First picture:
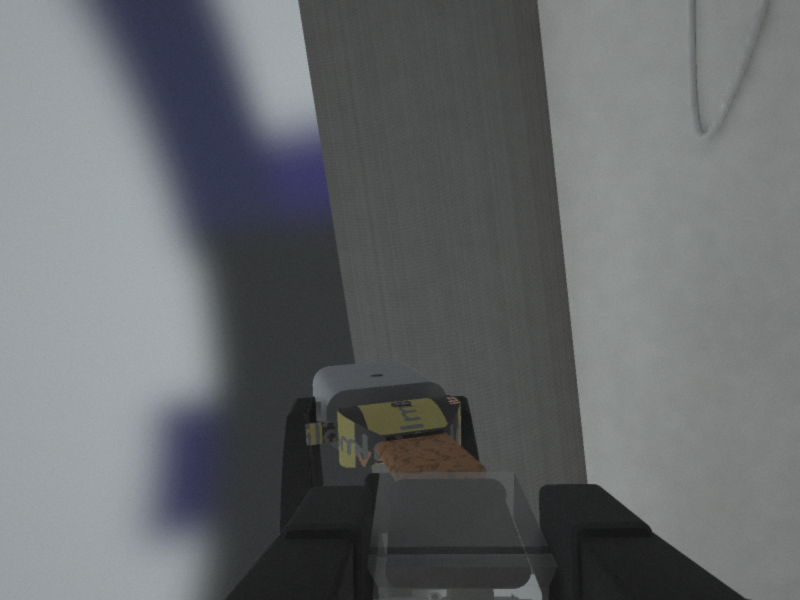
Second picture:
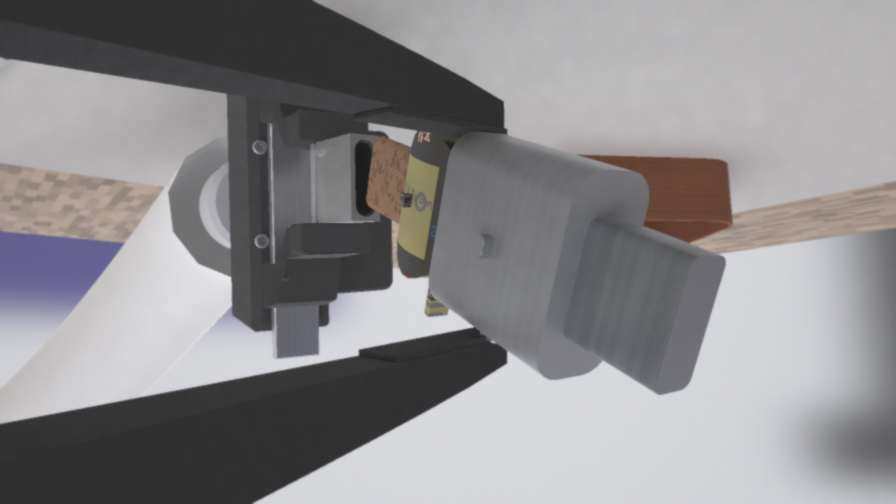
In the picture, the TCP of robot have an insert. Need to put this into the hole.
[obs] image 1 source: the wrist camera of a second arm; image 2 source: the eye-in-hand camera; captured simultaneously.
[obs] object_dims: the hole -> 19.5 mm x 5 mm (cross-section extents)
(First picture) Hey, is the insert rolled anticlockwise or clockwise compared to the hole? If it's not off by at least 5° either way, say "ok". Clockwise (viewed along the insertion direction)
ok

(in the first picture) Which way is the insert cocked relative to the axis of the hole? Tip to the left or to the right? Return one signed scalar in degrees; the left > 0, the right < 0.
-18

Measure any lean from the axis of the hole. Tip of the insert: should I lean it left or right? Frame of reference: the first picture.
Left.

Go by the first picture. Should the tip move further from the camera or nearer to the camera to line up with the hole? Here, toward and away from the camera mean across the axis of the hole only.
nearer

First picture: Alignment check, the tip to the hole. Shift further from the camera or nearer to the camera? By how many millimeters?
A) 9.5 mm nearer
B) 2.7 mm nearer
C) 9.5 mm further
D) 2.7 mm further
B
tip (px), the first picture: [446, 480]
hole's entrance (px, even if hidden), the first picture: [446, 495]
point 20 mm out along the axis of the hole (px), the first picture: [439, 447]
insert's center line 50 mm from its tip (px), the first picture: [383, 409]
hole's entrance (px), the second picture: [365, 178]
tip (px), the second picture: [376, 171]
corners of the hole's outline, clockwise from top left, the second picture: [356, 141], [372, 142], [373, 213], [357, 213]
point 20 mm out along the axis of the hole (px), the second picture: [406, 171]
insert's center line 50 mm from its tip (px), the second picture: [494, 229]
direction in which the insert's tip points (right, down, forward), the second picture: [-0.54, -0.32, 0.77]
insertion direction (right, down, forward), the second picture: [-0.60, -0.01, 0.80]
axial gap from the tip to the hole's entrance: 10.4 mm
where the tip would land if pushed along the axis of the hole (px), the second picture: [356, 175]
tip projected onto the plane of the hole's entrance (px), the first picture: [450, 509]

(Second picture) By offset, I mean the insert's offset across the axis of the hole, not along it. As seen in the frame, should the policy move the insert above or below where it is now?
Below

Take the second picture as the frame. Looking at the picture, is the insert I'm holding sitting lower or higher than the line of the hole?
higher
